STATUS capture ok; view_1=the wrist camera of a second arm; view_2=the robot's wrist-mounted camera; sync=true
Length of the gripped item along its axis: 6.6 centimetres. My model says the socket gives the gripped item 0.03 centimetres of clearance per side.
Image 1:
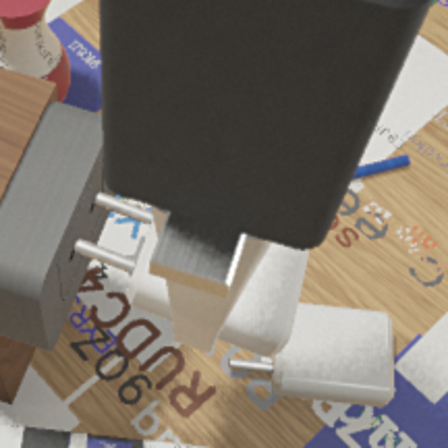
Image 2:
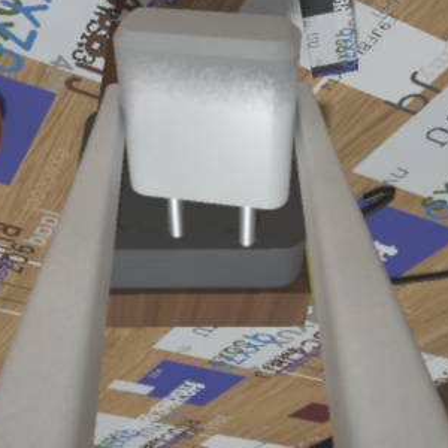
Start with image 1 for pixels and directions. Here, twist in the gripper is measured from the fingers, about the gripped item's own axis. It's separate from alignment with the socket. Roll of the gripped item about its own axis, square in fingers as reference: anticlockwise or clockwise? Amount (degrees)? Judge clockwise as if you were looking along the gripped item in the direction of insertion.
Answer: Clockwise, 10 degrees
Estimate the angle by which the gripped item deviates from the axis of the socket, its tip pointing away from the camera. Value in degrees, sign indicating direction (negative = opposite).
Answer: -8
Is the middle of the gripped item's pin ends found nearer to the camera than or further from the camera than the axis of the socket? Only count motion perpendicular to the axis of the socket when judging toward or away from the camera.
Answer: Nearer
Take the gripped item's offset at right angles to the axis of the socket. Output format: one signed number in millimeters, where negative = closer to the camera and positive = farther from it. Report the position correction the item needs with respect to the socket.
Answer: 21.6
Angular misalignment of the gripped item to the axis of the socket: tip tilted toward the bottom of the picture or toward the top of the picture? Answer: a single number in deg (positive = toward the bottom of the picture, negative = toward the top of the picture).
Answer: -4
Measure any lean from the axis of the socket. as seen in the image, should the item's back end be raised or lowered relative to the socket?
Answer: it should be raised.
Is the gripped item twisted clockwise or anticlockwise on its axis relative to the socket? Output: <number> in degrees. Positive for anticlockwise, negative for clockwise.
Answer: -10
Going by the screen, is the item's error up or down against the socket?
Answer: The error is up on the screen.
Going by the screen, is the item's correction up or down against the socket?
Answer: The correction is down on the screen.
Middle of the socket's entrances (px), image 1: (82, 230)
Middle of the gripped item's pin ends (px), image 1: (85, 220)
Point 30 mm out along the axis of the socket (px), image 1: (170, 258)
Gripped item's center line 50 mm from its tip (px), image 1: (242, 280)
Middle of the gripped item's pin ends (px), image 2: (211, 236)
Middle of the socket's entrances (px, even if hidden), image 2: (188, 183)
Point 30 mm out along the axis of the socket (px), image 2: (184, 115)
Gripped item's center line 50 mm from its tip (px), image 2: (208, 87)
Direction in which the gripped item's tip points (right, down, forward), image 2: [0.03, 0.80, 0.59]
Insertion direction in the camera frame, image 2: [0.03, 0.70, 0.71]
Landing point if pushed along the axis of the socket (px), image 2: (211, 245)
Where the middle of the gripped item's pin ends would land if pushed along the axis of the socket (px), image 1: (72, 216)
